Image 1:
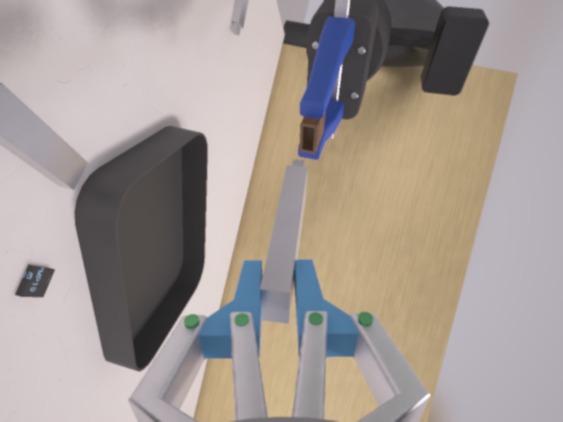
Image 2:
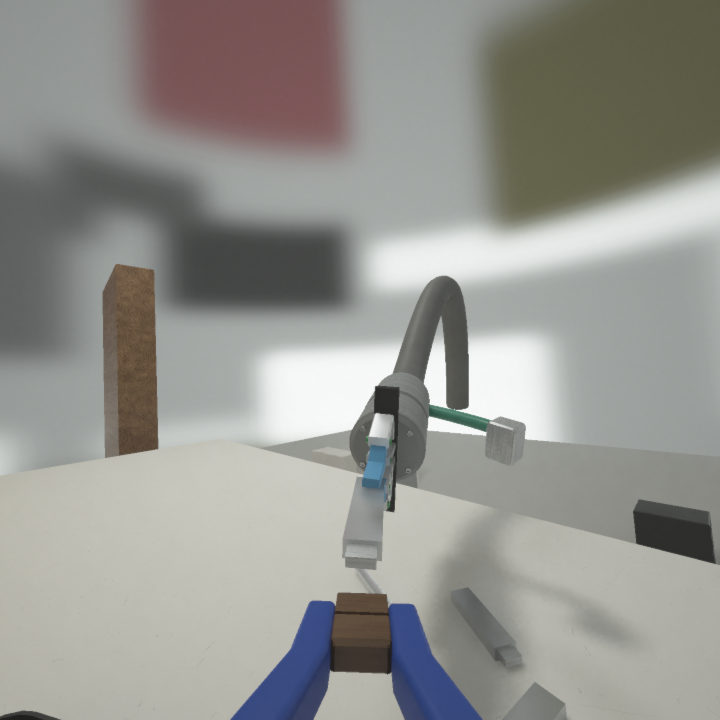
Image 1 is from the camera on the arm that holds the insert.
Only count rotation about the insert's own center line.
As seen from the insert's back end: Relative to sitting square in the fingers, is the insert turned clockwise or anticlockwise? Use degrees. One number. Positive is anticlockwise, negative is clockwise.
0

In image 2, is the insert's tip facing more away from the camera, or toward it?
toward
